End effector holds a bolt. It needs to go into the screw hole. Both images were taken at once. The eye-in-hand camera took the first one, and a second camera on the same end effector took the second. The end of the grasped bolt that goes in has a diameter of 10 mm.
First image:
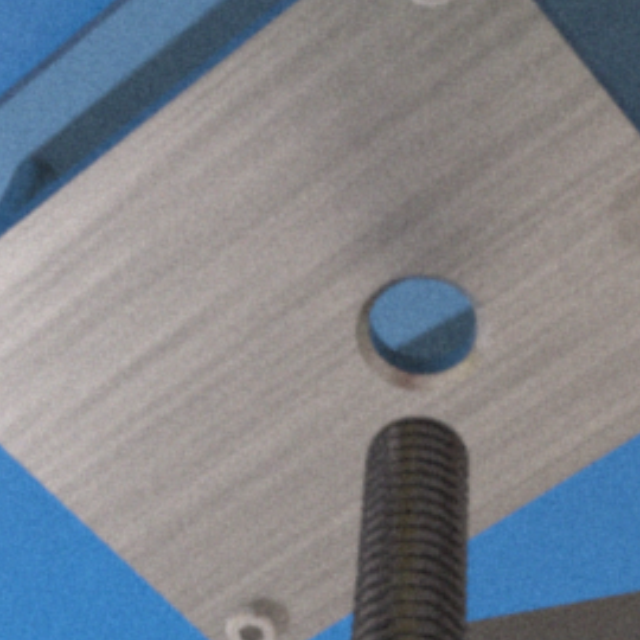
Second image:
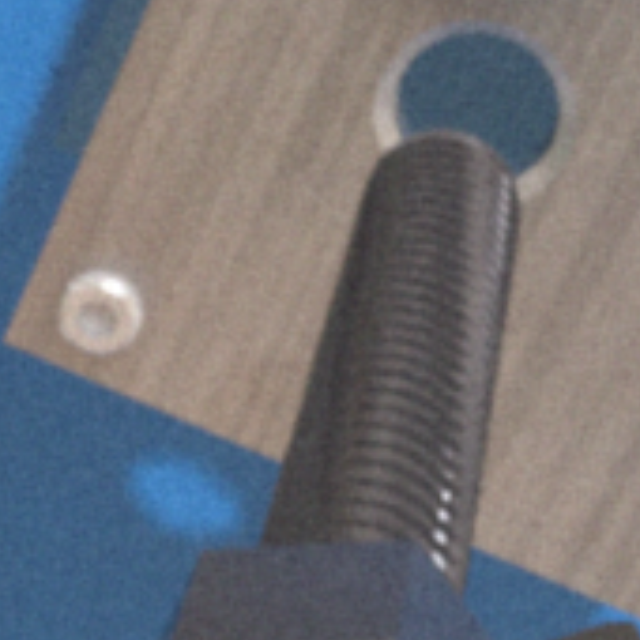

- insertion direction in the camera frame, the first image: [0.05, -0.52, 0.85]
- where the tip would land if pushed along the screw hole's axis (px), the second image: (461, 89)
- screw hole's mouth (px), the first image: (422, 334)
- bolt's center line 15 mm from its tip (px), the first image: (412, 554)
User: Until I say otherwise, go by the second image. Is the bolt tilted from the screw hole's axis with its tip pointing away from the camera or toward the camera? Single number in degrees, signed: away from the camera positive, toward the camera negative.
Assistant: 2
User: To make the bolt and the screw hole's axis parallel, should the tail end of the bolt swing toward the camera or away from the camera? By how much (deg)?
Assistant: 2° away
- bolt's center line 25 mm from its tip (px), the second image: (405, 370)
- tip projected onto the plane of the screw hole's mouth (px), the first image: (422, 352)
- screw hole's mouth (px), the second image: (476, 116)
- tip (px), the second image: (443, 201)
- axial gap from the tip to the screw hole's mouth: 19.4 mm
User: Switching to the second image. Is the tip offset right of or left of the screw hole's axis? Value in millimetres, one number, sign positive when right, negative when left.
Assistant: -1.3
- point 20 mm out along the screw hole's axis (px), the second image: (458, 235)
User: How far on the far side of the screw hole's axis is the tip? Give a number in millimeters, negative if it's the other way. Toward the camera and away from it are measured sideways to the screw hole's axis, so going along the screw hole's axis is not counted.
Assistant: -1.8
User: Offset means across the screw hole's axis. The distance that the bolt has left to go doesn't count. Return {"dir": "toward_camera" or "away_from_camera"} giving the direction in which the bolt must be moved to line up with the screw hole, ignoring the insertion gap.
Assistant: {"dir": "away_from_camera"}
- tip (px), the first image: (417, 455)
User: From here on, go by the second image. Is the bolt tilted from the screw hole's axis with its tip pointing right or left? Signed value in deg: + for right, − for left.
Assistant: 1
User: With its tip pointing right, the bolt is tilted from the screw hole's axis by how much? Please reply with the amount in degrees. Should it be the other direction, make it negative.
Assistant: 1
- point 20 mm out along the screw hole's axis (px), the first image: (417, 439)
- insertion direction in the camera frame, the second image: [0.11, -0.29, 0.95]
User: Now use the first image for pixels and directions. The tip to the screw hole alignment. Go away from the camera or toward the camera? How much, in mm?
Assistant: 2.2 mm toward
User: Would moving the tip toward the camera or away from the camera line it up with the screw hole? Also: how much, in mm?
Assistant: 2.2 mm toward
